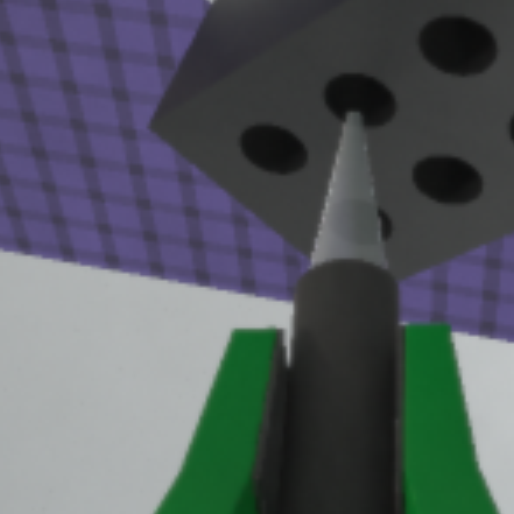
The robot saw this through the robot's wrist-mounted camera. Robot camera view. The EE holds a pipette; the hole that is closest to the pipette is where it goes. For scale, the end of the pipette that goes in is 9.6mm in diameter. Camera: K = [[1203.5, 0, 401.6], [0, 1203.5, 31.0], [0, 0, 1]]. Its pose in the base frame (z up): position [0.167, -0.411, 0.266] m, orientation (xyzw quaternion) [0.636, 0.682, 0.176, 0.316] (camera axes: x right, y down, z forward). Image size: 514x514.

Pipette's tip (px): (354, 116)
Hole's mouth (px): (359, 101)
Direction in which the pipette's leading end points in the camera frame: [0.00, -0.64, 0.77]
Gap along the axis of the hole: 0.0028 m
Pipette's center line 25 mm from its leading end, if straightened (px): (304, 263)
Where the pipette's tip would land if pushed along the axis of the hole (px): (359, 102)
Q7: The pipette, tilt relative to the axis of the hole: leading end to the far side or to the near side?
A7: Far side
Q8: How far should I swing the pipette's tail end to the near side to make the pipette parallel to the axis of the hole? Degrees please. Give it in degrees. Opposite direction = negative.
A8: -4
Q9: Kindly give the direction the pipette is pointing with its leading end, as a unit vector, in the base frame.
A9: [0.02, -0.21, -0.98]
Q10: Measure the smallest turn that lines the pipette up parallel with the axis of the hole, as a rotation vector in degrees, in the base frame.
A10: [12, 1, 0]
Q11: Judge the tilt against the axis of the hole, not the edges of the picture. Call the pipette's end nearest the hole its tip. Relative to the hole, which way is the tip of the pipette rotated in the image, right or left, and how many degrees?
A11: Left, 12 degrees
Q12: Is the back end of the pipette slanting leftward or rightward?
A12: It slants rightward.
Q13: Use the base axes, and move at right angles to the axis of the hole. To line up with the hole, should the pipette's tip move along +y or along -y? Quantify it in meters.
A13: 0.0001 m +y
